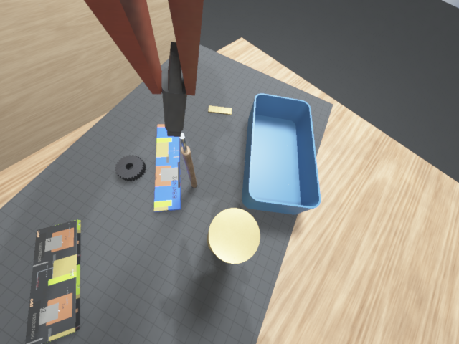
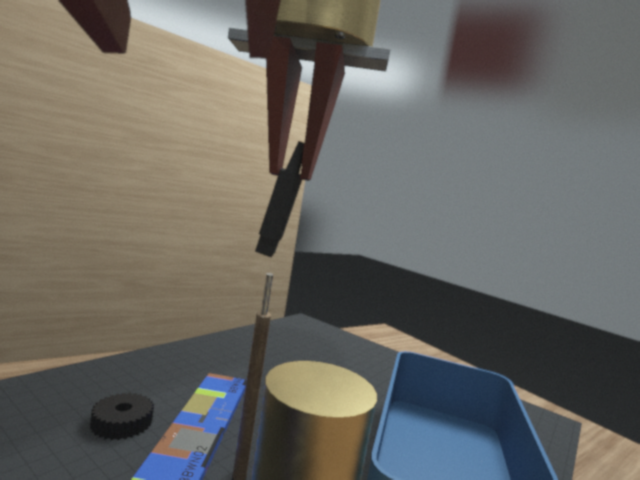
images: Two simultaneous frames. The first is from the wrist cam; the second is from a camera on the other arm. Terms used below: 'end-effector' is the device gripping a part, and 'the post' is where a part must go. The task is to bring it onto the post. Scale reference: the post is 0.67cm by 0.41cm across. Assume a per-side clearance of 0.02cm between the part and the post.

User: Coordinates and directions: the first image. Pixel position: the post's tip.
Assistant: [181, 135]
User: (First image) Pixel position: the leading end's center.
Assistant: [174, 129]
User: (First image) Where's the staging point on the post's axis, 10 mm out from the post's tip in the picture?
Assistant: [180, 128]
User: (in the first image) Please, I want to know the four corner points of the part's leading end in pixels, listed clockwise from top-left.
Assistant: [167, 121], [180, 122], [181, 137], [167, 136]
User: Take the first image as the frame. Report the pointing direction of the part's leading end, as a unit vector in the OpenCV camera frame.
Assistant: [-0.31, 0.29, 0.91]
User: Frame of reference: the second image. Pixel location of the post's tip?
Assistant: [269, 274]
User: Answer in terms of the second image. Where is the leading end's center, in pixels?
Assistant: [265, 252]
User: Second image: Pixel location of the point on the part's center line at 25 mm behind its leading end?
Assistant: [278, 212]
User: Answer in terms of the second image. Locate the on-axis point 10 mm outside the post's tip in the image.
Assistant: [272, 257]
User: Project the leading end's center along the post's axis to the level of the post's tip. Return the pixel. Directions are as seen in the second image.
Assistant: [262, 273]
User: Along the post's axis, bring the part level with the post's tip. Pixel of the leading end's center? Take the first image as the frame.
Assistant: [176, 138]
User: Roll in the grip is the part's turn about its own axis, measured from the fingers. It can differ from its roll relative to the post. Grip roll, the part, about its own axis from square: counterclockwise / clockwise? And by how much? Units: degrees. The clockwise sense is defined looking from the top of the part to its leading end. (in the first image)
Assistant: 2.4° counterclockwise
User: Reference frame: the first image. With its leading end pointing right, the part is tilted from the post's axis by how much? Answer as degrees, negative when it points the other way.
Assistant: -9.3
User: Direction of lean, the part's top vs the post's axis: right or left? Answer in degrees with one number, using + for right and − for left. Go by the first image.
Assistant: 9.3
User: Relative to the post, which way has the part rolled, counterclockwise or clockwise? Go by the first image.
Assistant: Clockwise
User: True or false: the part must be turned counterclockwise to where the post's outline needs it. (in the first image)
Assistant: True
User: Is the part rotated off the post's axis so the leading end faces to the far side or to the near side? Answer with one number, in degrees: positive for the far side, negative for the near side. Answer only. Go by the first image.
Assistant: 8.8
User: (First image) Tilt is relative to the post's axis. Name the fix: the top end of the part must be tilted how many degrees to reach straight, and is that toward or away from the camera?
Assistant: 8.8 degrees away from the camera
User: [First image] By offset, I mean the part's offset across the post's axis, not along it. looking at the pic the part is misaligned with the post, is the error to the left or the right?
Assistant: to the left
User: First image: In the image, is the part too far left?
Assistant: Yes
